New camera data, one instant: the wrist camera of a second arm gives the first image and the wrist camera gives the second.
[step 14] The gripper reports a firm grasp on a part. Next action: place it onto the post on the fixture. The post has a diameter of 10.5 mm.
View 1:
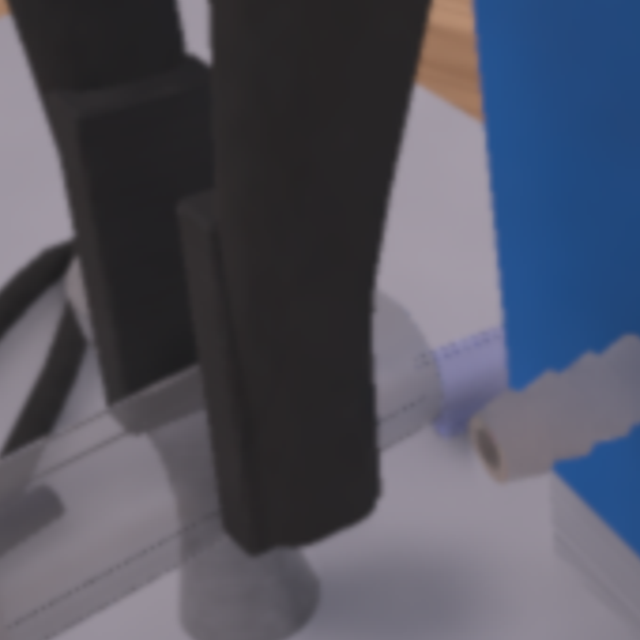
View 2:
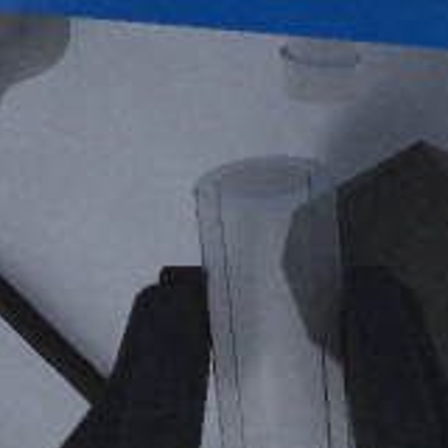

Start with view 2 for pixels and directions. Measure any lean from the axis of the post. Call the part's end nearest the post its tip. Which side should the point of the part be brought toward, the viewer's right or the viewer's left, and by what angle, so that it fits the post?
The viewer's right, 9.8°
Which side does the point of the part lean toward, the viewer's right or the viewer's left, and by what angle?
The viewer's left, 9.8°
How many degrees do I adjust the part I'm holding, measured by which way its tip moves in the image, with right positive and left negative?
9.8°
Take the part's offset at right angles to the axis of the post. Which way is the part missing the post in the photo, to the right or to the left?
It's missing it to the left.
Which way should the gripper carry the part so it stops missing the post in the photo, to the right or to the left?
It should carry it to the right.
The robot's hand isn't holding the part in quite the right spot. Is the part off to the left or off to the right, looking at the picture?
It's off to the left.
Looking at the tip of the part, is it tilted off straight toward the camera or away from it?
Away
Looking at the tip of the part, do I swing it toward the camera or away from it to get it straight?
Toward
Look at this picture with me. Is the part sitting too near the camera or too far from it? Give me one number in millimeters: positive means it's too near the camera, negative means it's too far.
+13.0 mm
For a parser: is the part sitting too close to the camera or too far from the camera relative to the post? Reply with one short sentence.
It is too close to the camera.
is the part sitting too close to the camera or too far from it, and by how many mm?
too close to the camera, 13.0 mm
